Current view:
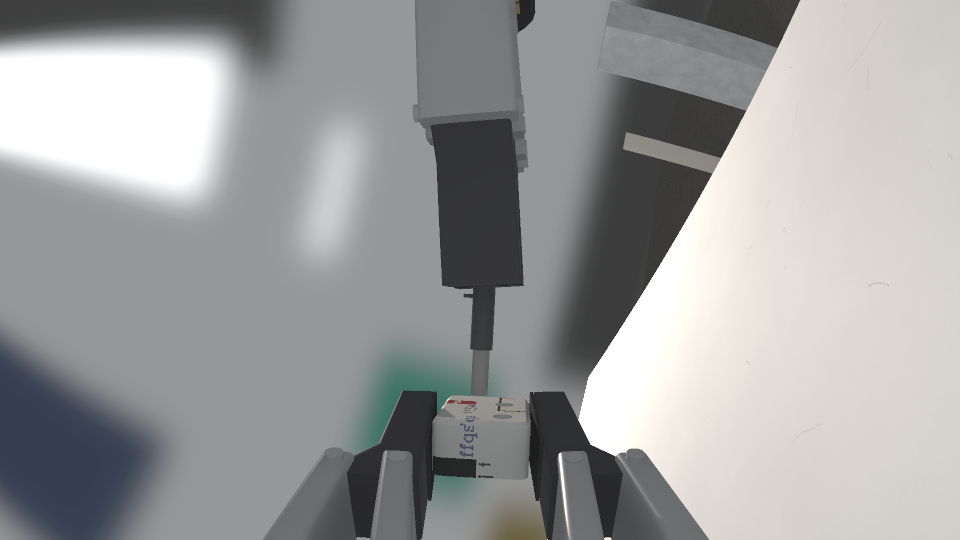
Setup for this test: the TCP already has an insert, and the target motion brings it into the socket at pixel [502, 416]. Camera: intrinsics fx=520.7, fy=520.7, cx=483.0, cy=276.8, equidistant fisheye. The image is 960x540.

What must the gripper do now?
Move the insert 6.8 mm right and 2.7 mm closer to the camera. Then guide it straight in.
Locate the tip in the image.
(478, 394)
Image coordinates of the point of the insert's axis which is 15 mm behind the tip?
(481, 341)
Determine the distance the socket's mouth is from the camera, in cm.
14.5 cm
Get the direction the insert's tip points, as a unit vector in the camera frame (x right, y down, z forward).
[-0.05, 1.00, -0.04]
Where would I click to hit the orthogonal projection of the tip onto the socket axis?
(503, 397)
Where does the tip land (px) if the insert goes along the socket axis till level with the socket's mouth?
(478, 413)
